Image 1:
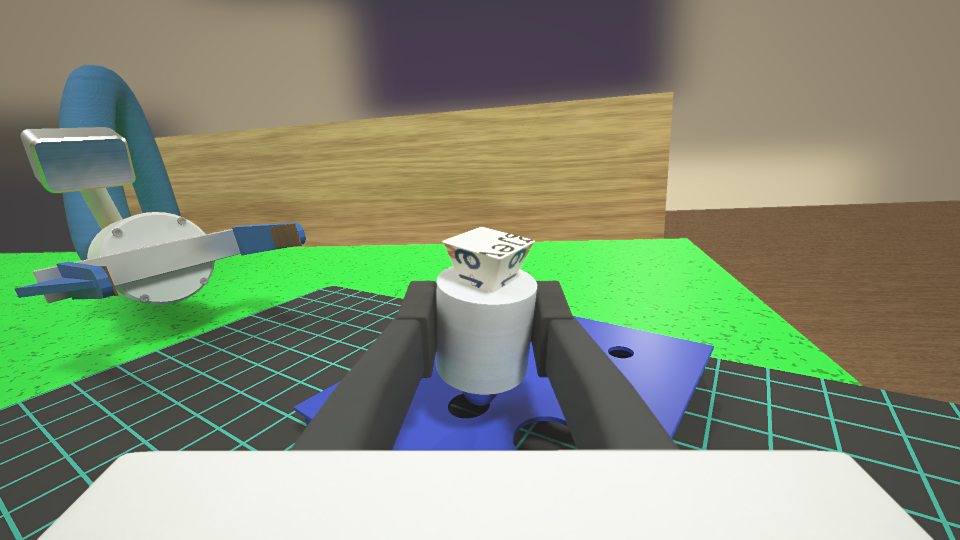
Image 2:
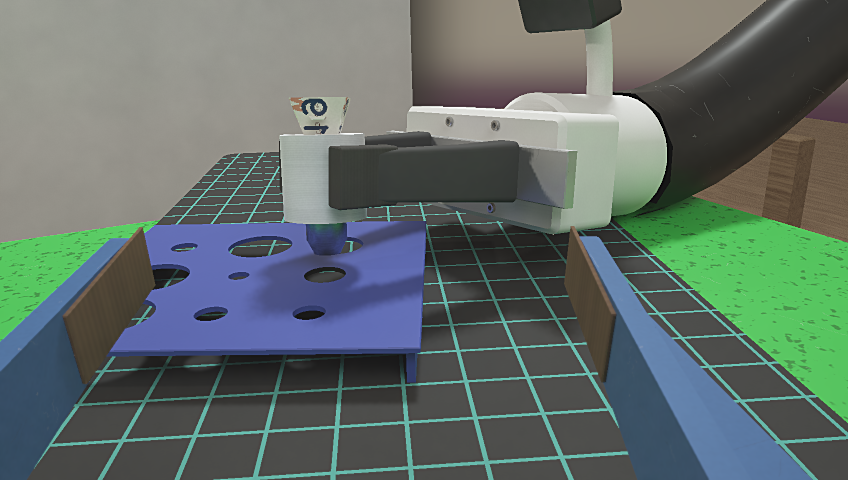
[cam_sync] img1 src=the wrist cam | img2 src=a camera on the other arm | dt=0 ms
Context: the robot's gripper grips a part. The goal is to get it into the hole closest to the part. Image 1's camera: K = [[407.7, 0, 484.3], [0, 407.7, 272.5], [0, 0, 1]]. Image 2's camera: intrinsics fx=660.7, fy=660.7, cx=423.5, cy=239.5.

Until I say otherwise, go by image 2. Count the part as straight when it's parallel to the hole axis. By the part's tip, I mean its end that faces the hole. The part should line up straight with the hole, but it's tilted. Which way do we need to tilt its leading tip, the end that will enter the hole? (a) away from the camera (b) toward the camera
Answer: a
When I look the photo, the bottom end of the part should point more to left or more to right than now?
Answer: right
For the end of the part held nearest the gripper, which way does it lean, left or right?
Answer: right
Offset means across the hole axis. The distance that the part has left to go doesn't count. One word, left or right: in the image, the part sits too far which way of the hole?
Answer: right
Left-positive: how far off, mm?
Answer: -2 mm
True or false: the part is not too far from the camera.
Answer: False
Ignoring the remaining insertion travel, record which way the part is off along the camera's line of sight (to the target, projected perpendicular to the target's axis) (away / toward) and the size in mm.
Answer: Away, 7 mm
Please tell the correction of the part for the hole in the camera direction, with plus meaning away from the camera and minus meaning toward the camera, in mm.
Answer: -7 mm
